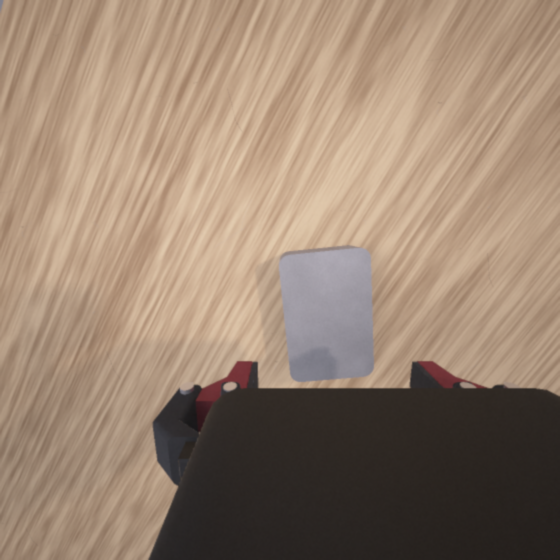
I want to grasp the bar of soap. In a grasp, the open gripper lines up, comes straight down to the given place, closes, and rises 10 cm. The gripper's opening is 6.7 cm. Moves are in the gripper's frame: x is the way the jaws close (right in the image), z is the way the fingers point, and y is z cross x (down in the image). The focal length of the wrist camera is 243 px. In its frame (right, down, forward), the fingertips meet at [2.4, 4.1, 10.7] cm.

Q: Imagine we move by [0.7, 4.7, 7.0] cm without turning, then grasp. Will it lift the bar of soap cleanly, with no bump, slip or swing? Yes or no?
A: No
